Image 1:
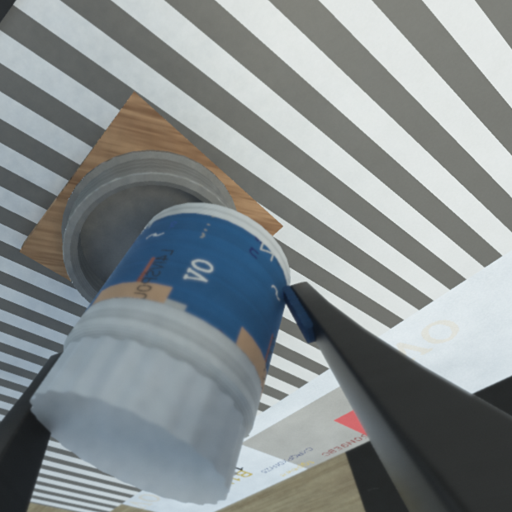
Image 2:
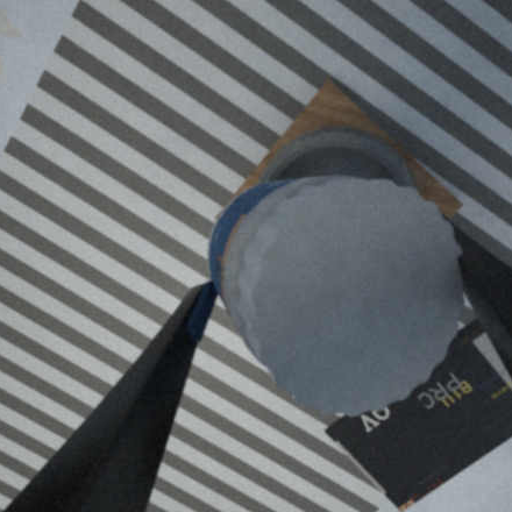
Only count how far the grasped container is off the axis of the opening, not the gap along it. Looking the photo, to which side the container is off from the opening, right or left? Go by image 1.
Right

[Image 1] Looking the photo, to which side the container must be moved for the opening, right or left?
Left

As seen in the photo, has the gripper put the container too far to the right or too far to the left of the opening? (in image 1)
It has put it too far to the right.

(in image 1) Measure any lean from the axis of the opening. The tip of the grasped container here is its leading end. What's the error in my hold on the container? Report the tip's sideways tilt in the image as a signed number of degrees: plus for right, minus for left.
26°

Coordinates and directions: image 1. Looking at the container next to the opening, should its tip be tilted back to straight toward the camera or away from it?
Its tip should be tilted back away from the camera.

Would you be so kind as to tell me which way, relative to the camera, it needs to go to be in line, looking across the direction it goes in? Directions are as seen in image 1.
Away from the camera

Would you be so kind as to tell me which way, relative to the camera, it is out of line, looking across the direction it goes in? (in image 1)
Toward the camera
